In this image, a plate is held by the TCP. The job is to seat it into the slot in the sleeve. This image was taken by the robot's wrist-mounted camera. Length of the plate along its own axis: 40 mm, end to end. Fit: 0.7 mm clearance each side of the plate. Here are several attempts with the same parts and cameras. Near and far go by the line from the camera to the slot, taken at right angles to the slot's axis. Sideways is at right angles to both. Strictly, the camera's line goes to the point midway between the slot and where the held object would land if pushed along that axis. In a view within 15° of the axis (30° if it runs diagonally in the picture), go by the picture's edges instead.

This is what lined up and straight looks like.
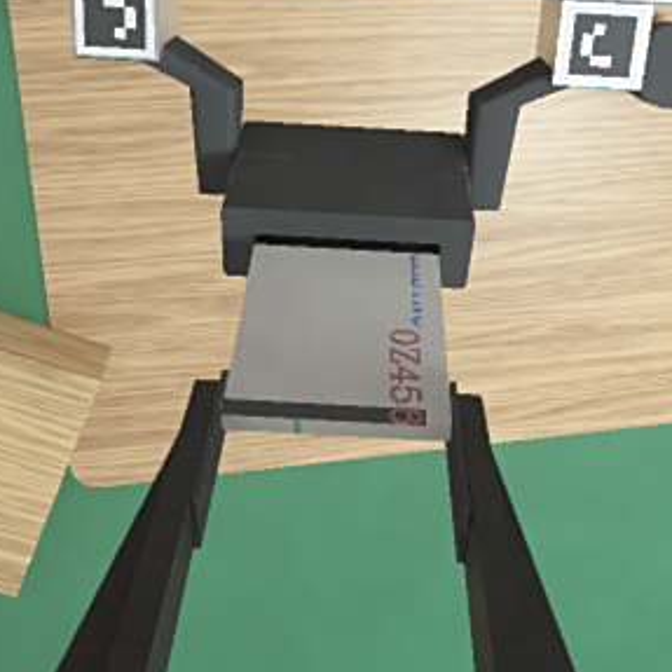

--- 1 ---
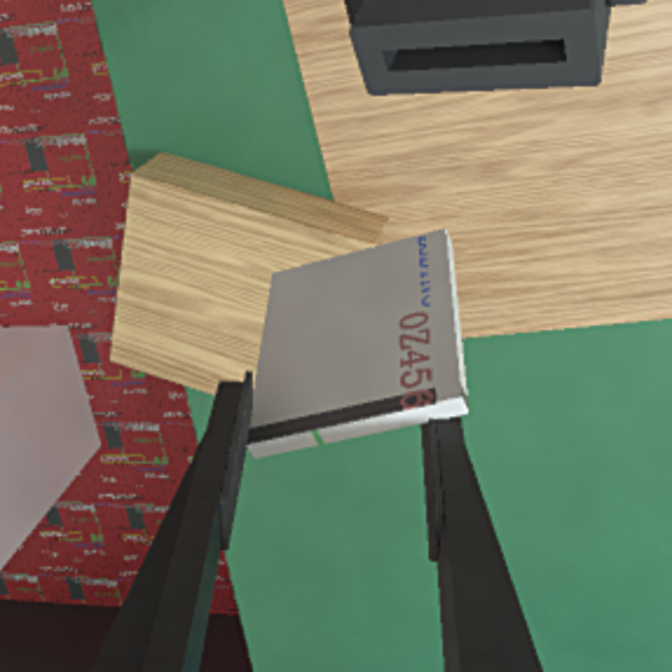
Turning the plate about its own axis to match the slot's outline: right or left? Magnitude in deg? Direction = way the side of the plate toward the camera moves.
Right, 5.6°
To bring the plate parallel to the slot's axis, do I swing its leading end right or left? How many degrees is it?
Right, 12.4°

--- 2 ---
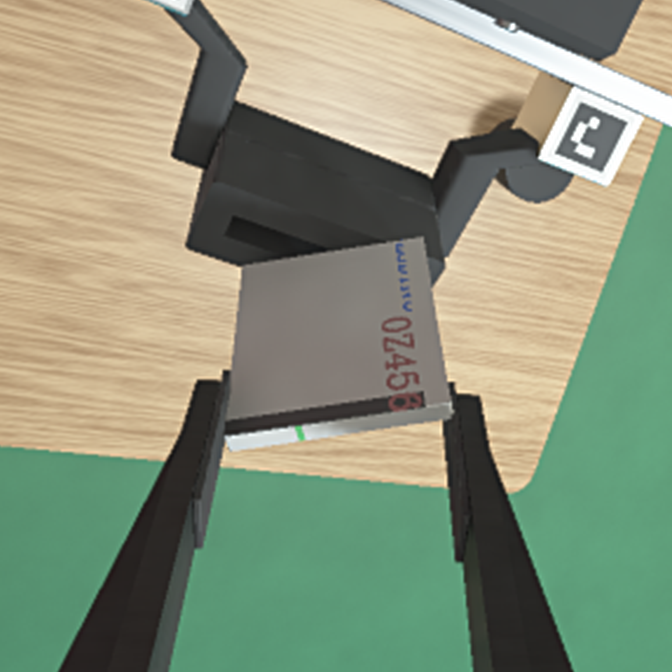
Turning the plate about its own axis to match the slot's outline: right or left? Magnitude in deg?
Right, 34.7°
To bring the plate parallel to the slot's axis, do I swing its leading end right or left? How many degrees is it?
Right, 0.8°

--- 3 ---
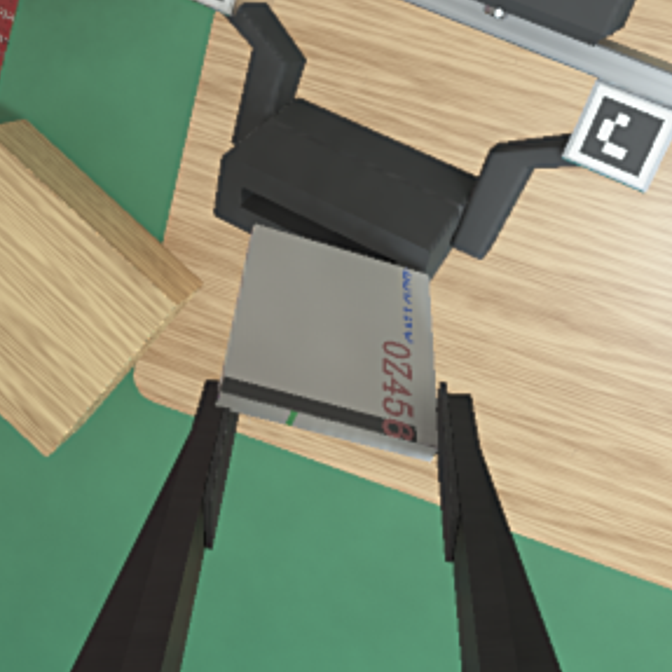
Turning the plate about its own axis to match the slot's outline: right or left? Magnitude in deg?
Left, 7.8°
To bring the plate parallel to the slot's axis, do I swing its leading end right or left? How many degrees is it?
Right, 22.5°

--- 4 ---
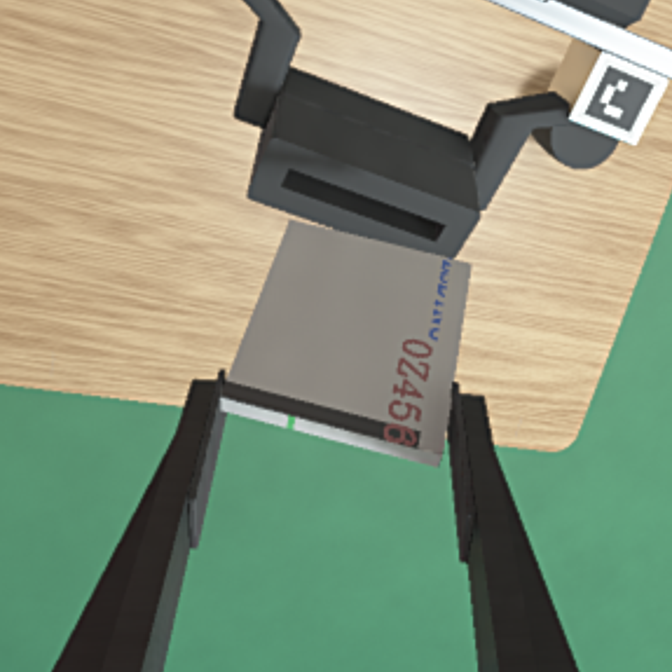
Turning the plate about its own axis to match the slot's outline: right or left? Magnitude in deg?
Right, 15.0°
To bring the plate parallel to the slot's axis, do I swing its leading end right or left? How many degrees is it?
Left, 10.5°

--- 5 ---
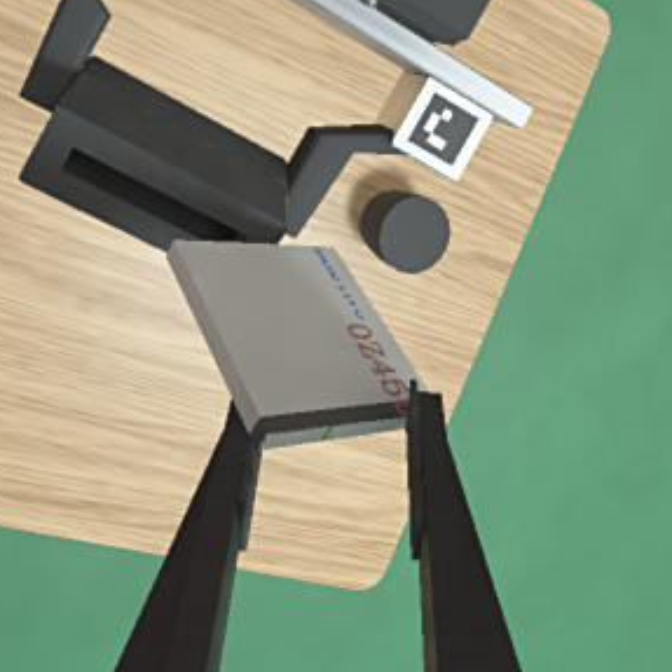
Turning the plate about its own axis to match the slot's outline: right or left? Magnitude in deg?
Right, 7.5°
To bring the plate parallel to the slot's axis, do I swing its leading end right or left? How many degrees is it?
Right, 26.5°

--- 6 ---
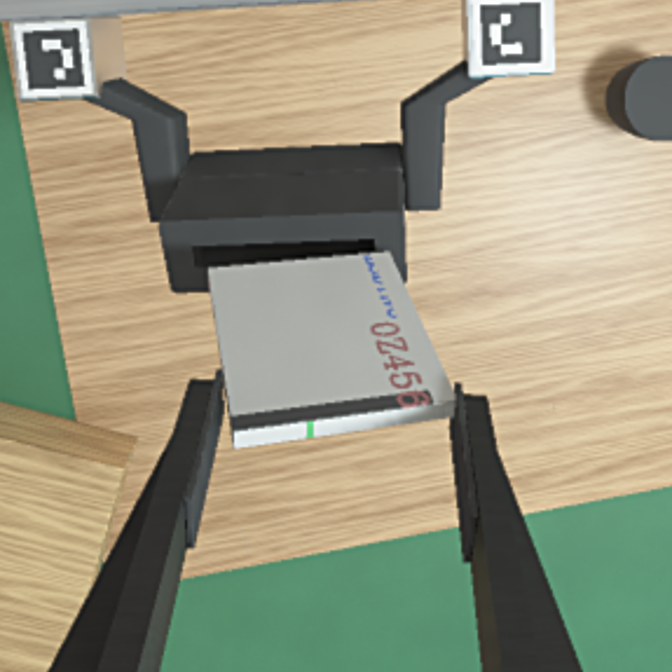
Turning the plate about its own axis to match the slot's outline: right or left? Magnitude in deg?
Left, 7.3°
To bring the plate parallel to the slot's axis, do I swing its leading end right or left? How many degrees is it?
Right, 16.2°

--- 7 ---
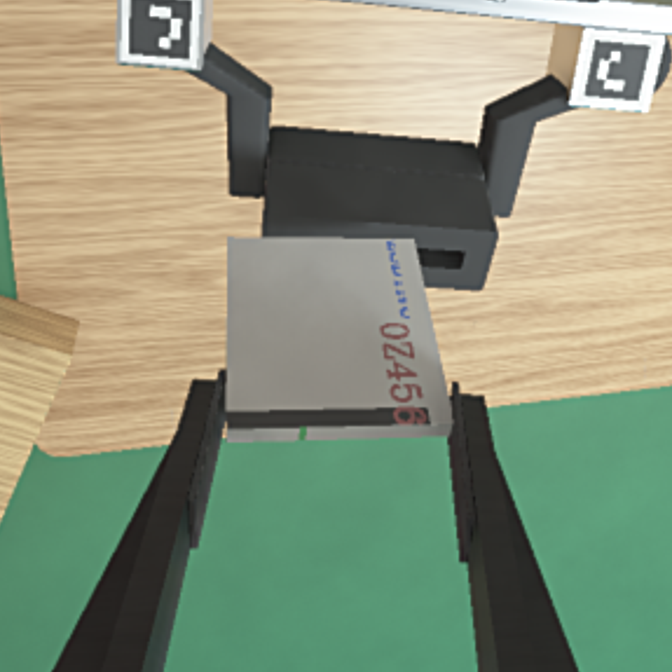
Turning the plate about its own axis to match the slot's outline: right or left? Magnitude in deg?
Right, 0.4°
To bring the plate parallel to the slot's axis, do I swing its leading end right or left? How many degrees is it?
Right, 4.3°
